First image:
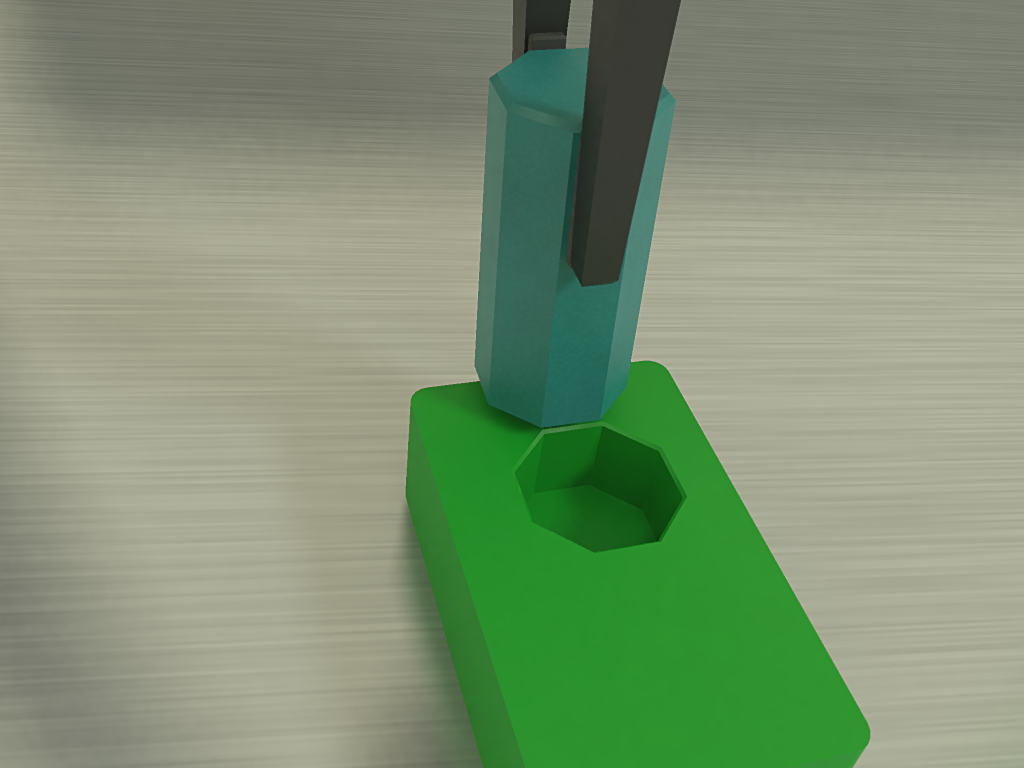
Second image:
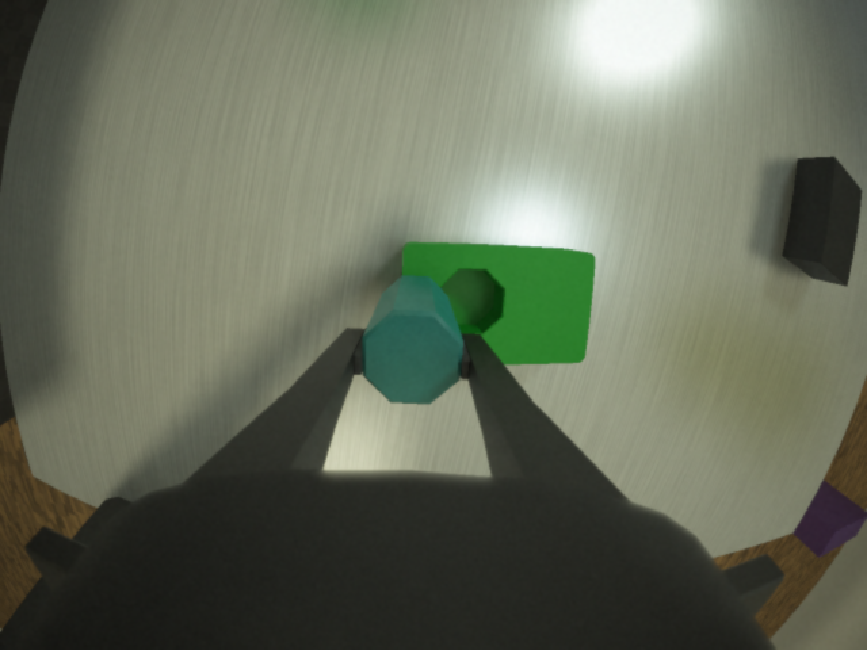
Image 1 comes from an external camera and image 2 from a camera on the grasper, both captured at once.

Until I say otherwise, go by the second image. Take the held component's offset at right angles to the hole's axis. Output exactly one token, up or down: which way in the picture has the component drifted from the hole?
down
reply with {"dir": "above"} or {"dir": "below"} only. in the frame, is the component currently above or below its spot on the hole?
{"dir": "below"}
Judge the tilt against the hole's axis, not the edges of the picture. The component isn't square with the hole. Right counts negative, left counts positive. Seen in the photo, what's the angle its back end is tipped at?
2.9°
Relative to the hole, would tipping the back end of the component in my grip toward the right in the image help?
Yes
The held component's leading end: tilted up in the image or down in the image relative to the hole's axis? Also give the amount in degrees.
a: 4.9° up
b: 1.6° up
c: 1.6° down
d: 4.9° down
b
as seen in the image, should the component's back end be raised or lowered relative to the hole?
it should be raised.
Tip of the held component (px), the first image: [549, 380]
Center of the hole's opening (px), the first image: [599, 483]
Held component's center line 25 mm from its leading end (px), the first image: [560, 285]
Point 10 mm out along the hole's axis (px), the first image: [607, 449]
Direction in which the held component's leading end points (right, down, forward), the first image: [-0.06, 0.76, 0.65]
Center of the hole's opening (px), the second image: [471, 302]
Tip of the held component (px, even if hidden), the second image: [414, 307]
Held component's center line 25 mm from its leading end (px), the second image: [413, 322]
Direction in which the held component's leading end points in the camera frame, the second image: [-0.03, -0.28, 0.96]
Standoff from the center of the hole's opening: 3.2 mm
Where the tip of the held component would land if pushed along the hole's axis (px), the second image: [414, 306]
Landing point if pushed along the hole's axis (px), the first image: [547, 391]
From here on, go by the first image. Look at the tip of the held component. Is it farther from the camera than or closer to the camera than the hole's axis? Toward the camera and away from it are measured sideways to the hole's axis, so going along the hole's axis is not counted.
Farther
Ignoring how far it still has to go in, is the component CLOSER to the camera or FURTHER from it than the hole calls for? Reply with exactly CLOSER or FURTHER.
FURTHER
